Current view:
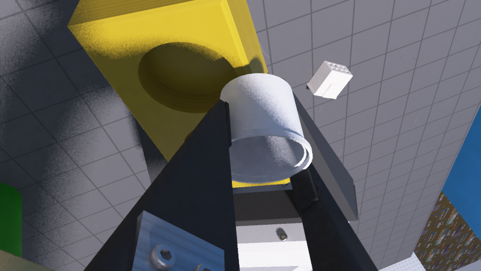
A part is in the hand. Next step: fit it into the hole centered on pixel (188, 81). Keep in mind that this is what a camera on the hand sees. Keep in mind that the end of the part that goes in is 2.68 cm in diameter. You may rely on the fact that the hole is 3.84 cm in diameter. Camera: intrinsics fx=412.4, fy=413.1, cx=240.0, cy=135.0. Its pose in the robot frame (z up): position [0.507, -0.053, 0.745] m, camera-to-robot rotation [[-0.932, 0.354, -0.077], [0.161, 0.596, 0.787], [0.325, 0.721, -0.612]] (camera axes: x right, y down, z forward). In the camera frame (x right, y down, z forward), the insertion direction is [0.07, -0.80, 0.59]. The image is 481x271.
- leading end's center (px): (256, 96)
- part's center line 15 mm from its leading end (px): (258, 130)
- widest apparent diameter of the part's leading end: 72 px
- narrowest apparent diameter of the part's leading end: 43 px
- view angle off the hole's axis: 47°
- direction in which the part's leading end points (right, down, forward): [-0.03, -0.85, 0.52]
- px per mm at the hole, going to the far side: 1.8
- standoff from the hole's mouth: 5.5 mm
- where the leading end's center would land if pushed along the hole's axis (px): (256, 85)
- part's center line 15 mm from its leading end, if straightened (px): (254, 128)
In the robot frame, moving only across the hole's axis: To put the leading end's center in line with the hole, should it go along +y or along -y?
-y
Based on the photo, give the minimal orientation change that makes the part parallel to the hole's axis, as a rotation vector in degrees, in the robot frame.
[5, 5, -2]
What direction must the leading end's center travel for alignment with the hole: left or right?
left
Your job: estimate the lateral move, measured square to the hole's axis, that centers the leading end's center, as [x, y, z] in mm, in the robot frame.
[23.7, -4.9, -10.1]
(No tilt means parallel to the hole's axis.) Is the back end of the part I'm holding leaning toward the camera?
No.
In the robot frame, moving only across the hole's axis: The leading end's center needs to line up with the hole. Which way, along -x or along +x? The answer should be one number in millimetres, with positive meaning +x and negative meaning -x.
23.7
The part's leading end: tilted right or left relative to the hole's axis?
left
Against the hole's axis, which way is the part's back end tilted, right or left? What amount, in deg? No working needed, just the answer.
right, 6°
